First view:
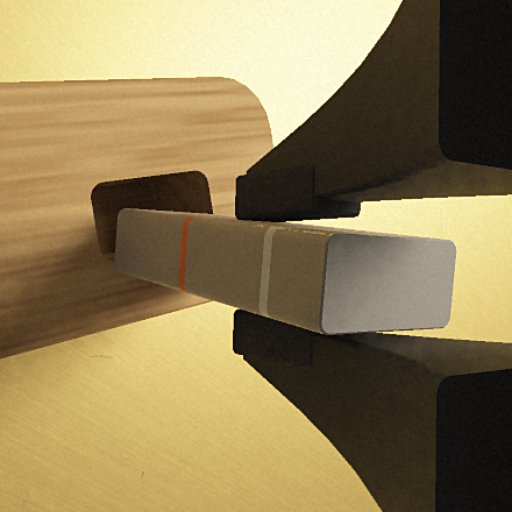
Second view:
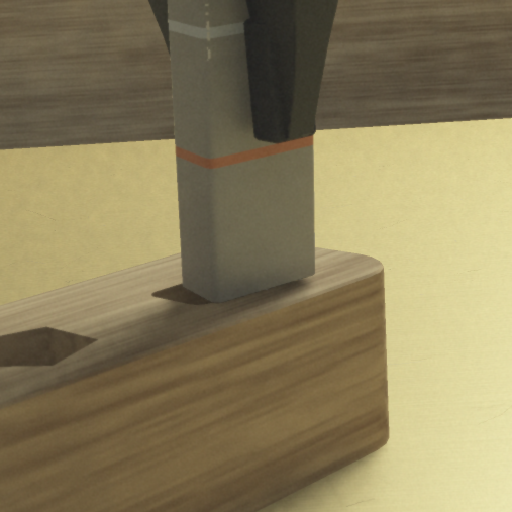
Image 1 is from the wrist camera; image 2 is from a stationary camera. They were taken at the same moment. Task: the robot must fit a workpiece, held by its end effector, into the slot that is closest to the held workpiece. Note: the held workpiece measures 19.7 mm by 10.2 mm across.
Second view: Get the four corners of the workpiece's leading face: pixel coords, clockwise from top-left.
(179, 285), (280, 256), (318, 274), (215, 305)

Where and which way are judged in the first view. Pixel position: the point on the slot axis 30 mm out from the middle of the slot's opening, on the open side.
(271, 200)

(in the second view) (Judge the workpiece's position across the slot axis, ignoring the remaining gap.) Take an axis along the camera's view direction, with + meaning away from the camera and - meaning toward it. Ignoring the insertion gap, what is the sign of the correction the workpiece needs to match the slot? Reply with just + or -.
+

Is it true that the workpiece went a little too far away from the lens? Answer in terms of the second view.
No

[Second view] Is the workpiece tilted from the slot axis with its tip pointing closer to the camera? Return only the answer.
No

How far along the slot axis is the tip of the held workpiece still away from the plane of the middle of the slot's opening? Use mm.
1.2 mm

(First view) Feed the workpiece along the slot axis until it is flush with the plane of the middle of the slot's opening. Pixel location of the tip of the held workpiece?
(168, 242)

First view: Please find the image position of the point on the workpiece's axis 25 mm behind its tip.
(257, 258)

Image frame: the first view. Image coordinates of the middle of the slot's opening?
(157, 213)

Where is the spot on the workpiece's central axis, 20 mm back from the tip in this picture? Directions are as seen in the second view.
(245, 157)

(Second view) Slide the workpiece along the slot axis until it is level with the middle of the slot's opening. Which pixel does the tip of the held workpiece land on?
(249, 286)

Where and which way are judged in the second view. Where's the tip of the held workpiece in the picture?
(249, 279)

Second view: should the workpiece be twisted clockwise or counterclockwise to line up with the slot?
counterclockwise

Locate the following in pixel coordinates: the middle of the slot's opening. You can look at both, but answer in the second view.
(221, 284)

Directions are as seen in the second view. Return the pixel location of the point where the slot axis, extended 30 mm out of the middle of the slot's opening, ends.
(209, 95)

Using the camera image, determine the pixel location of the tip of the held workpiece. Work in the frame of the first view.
(171, 242)

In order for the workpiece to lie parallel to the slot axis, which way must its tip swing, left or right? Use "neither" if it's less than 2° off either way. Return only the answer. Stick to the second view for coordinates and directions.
neither
